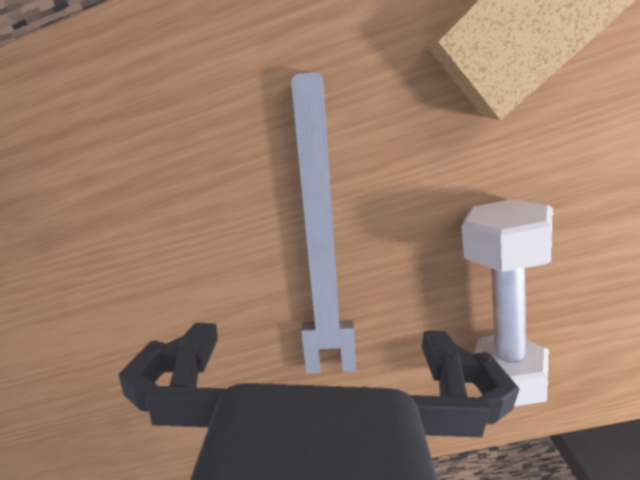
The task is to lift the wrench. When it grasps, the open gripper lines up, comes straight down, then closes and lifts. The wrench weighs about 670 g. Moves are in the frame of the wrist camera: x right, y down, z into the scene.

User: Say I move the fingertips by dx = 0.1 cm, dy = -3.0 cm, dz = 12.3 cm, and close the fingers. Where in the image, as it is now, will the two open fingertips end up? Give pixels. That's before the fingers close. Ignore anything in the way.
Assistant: (260, 258) and (382, 262)

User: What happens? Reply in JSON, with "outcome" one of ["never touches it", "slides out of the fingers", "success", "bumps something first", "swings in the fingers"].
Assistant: {"outcome": "success"}

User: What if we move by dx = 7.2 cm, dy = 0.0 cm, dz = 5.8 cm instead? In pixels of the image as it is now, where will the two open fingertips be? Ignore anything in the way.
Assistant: (349, 309) and (504, 314)

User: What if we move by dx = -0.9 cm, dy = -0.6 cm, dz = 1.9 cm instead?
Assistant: (211, 312) and (395, 318)

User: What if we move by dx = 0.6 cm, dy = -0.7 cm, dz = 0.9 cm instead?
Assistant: (232, 313) and (428, 319)

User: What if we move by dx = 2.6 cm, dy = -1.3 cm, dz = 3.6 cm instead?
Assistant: (276, 294) and (447, 300)
